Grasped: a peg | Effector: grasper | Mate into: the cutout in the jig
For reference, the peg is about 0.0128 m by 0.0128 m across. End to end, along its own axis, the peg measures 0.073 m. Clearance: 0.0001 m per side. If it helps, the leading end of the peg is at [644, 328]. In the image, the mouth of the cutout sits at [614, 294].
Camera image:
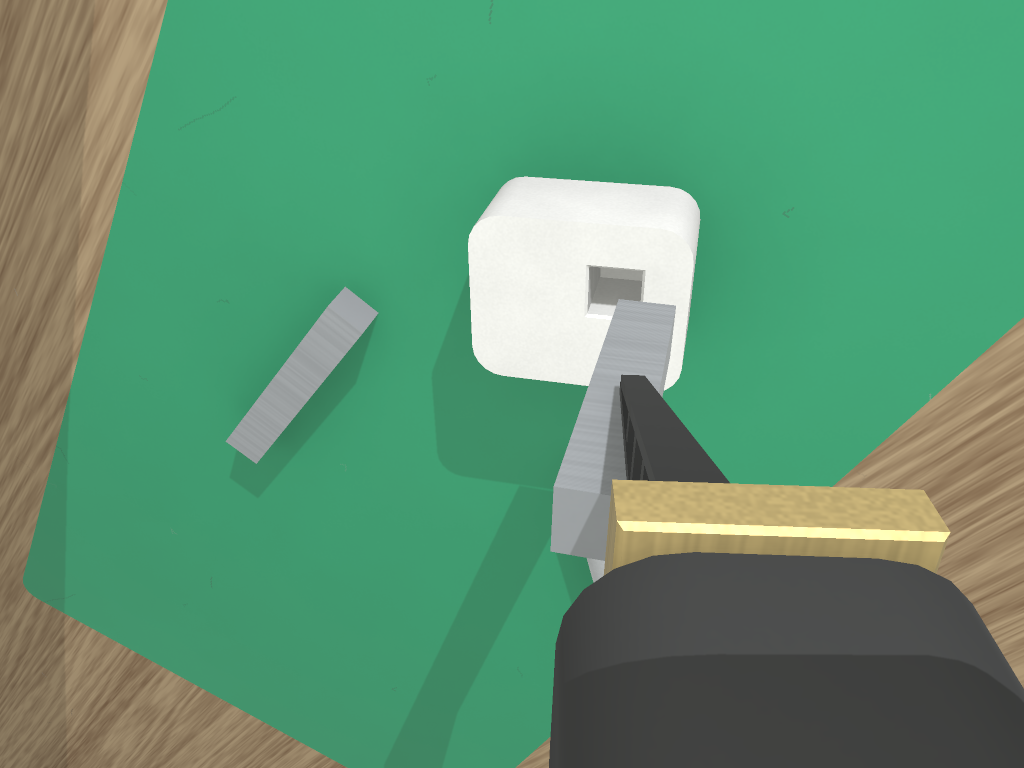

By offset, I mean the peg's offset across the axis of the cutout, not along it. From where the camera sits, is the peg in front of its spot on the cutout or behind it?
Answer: in front

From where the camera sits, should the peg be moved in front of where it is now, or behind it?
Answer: behind

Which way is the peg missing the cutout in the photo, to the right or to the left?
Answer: It's missing it to the right.

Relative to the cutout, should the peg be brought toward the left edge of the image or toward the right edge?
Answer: It should be brought toward the left edge.

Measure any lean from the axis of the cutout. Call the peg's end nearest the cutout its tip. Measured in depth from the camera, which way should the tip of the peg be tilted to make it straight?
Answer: Toward the camera

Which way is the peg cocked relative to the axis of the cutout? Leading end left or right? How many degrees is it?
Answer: Right, 1°

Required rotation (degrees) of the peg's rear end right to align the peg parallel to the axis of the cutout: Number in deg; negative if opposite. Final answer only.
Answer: 1

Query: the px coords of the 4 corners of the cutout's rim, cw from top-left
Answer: [588, 267], [642, 272], [638, 320], [586, 314]

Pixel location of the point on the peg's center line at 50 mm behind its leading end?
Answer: [613, 446]

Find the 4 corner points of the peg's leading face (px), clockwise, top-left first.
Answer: [618, 299], [676, 305], [670, 356], [614, 349]

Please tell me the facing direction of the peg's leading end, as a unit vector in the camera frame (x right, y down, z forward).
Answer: [0.24, -0.48, 0.85]

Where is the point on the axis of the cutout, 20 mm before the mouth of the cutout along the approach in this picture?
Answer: [601, 333]

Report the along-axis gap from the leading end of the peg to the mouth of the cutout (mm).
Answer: 17 mm

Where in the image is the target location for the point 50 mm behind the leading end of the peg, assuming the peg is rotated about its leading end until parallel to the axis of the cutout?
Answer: [614, 462]

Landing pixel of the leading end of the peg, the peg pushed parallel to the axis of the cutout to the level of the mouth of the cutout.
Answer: [652, 295]
